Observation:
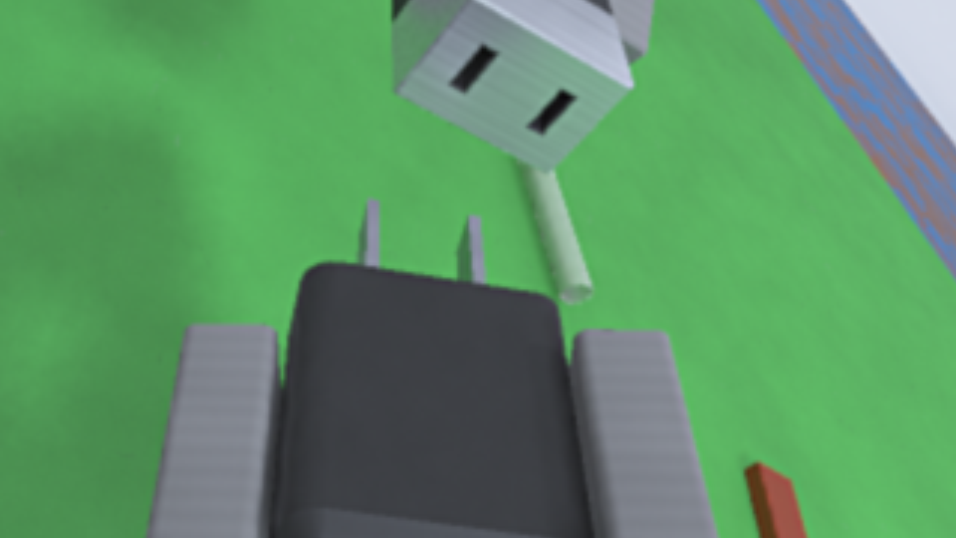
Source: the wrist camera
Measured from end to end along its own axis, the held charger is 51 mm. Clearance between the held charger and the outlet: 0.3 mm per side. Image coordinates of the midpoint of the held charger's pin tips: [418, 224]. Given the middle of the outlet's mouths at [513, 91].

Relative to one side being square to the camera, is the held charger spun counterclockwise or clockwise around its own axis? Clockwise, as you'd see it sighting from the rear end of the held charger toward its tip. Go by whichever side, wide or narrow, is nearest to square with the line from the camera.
clockwise

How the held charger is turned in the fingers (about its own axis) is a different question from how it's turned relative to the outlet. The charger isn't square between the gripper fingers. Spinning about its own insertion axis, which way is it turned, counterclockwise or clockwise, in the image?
clockwise

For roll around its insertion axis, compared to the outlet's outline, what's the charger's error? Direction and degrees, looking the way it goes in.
Counterclockwise 21°

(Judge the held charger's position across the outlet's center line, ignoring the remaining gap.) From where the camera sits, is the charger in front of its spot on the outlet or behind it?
behind

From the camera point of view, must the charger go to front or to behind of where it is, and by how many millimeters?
To front, 8 mm

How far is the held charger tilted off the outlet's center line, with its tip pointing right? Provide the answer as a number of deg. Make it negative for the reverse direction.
0
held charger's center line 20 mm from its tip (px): [421, 342]
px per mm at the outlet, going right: 7.8
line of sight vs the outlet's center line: 36 deg
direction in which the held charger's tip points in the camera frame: [0.03, -0.64, 0.77]
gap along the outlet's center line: 16 mm
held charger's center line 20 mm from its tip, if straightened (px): [423, 343]
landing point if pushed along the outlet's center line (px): [415, 147]
